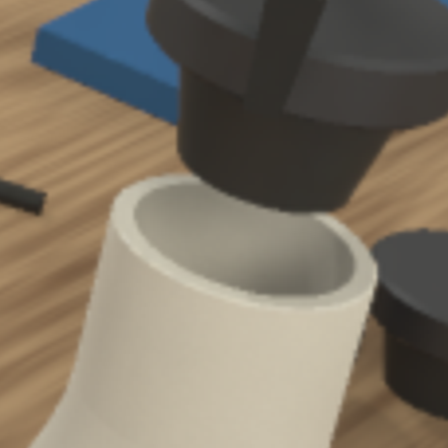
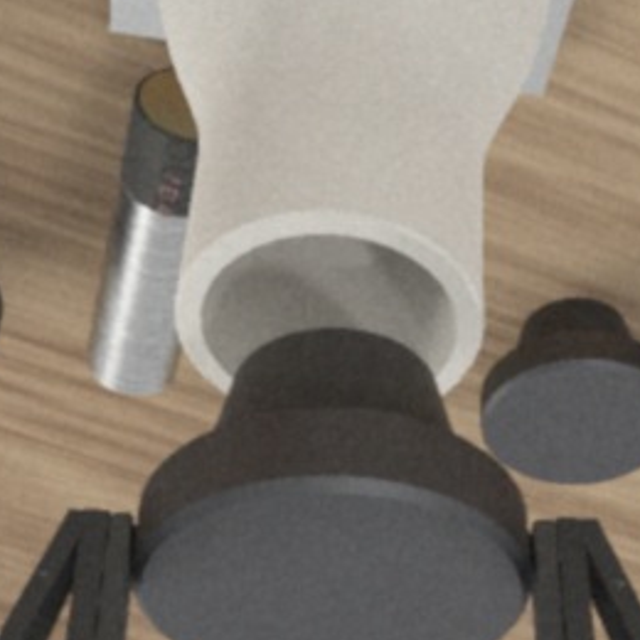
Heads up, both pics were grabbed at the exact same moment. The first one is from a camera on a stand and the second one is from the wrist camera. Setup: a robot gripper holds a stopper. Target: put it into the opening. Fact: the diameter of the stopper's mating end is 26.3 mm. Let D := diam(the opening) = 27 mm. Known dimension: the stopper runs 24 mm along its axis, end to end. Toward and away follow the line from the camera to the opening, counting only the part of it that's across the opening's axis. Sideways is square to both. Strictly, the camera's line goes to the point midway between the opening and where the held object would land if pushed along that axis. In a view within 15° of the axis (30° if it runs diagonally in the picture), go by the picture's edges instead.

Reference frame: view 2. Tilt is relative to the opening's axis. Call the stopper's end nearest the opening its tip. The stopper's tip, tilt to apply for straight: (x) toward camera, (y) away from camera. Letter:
y
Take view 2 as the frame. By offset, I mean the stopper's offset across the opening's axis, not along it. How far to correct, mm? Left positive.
1.1 mm
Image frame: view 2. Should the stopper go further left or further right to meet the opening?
left
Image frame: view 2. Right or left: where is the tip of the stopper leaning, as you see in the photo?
left
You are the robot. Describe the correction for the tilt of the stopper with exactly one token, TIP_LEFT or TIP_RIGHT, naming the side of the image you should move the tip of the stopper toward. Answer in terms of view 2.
TIP_RIGHT
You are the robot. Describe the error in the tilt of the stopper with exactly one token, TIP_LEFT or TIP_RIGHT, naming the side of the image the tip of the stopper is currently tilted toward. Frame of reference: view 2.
TIP_LEFT
